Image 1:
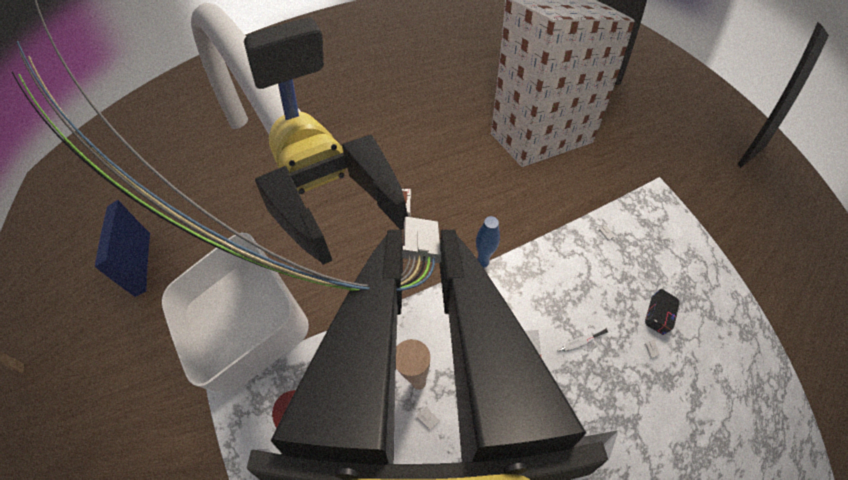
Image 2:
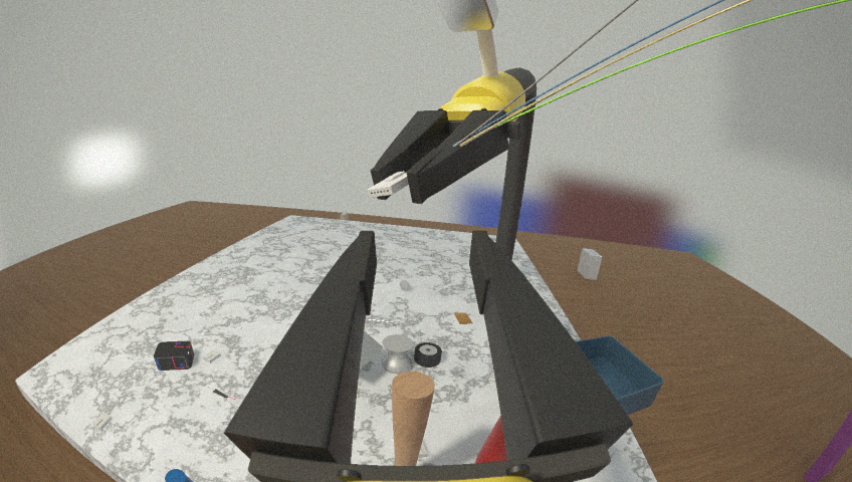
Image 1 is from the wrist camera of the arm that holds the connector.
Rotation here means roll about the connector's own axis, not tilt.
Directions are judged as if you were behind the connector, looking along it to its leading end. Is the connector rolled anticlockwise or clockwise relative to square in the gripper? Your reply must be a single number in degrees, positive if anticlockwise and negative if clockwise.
-12
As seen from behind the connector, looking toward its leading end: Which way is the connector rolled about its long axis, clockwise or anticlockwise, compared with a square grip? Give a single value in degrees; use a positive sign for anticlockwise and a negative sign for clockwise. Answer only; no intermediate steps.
-12
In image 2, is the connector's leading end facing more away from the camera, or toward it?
toward
